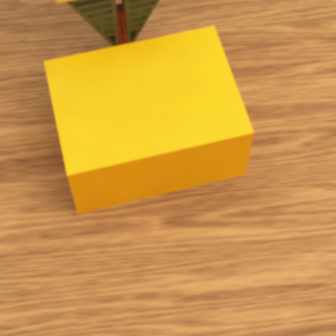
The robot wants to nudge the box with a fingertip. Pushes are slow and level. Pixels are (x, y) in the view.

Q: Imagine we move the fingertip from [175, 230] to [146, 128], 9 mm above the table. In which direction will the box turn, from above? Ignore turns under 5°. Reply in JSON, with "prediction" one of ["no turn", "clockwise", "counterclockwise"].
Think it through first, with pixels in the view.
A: In the view, it goes mostly up.
The center of mass is at [146, 119]. Projected to the push's height, it's at [147, 131].
The push's line passes through the center of mass.
Pushing up, through the center of mass, slides it with almost no turn.
Answer: {"prediction": "no turn"}
